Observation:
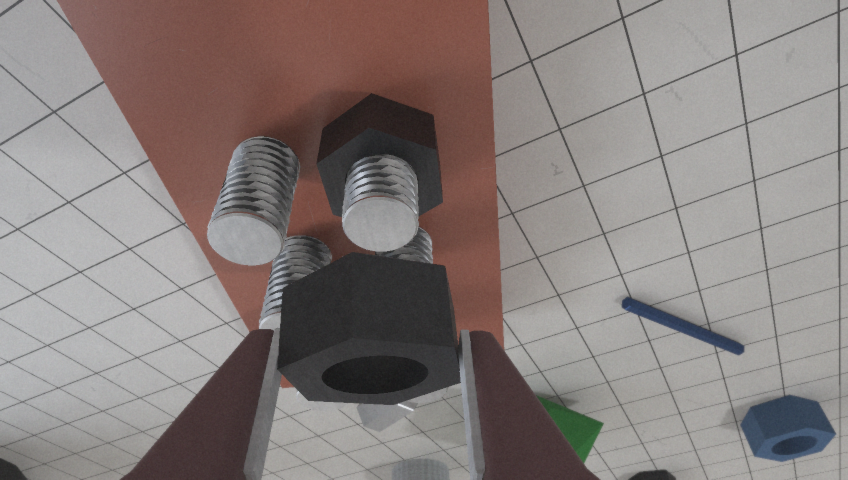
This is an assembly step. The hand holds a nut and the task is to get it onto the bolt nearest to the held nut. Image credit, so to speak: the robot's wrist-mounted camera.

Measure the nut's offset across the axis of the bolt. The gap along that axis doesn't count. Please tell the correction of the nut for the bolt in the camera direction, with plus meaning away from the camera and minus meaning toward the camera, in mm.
+7 mm

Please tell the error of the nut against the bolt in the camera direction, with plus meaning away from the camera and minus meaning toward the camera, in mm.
-7 mm
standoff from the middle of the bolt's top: 24 mm
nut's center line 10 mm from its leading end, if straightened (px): (370, 348)
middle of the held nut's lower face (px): (373, 297)

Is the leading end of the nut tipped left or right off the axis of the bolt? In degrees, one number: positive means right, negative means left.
-4
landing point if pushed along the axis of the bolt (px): (377, 202)
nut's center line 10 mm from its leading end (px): (374, 354)
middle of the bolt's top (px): (380, 226)

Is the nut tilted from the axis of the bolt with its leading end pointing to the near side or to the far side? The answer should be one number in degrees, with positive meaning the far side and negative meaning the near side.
-11

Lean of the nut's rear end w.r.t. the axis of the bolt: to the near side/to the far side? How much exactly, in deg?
far side, 11 degrees
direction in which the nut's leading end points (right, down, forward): [-0.08, -0.83, 0.55]
